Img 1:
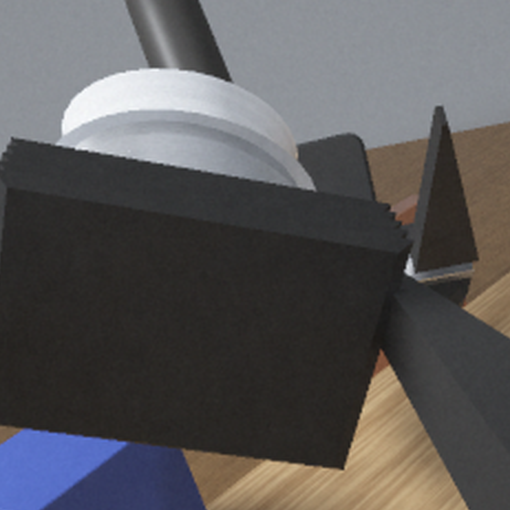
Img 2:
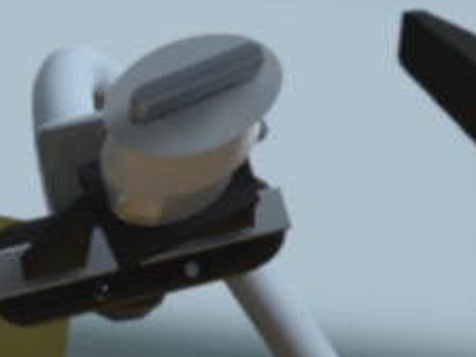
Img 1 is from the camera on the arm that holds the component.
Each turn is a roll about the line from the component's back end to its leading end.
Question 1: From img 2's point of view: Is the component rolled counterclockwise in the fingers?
Yes

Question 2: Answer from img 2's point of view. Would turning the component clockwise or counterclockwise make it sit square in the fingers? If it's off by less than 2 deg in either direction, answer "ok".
Clockwise

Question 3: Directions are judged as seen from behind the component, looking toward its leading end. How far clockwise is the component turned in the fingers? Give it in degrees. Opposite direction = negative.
11

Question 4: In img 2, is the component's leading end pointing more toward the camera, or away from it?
Toward
